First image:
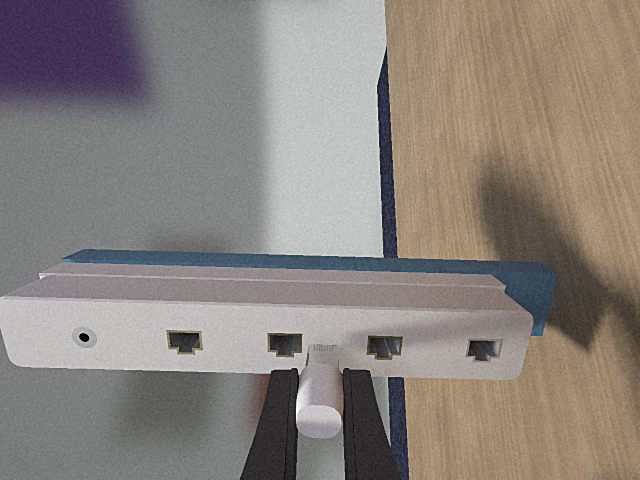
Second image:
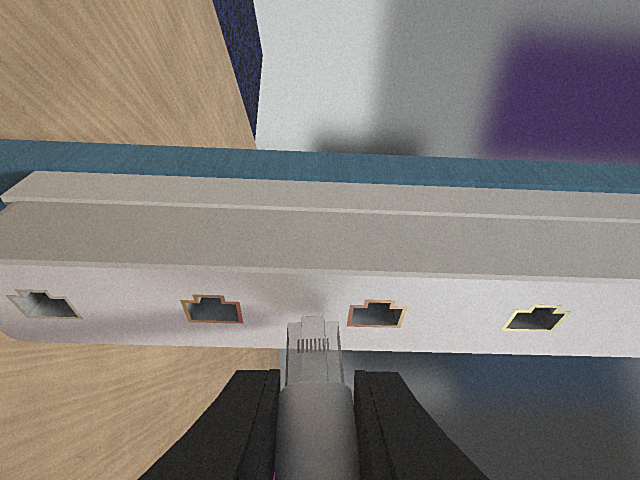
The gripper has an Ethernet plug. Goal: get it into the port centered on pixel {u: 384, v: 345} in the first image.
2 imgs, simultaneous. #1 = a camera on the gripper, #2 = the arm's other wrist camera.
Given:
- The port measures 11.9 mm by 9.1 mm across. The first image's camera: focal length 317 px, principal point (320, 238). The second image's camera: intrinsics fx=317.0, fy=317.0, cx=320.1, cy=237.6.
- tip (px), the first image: (323, 351)
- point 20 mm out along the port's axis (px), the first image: (395, 380)
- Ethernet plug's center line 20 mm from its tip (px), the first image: (320, 389)
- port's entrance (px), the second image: (213, 312)
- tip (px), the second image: (312, 329)
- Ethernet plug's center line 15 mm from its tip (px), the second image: (315, 394)
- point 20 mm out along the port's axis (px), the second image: (186, 396)
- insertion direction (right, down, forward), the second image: [0.00, -0.65, 0.76]
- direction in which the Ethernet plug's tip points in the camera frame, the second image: [-0.05, -0.65, 0.76]
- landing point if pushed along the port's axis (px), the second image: (313, 313)
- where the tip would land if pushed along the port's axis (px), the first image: (323, 345)
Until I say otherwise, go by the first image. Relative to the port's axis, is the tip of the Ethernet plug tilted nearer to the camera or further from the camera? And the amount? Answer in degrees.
0.6° further
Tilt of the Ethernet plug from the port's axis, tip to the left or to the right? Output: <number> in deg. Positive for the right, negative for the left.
+2.8
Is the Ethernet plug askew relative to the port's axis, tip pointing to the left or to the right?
right
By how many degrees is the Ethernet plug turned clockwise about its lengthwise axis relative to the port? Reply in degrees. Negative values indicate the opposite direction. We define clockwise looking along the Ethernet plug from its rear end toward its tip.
-1.7
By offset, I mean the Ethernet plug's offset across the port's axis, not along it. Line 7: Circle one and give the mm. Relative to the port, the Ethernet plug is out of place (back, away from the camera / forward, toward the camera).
Forward, toward the camera, 4.4 mm
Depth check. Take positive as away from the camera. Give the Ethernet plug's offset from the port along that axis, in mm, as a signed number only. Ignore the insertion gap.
-4.4
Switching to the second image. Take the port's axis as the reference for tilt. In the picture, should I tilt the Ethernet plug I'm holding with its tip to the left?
No
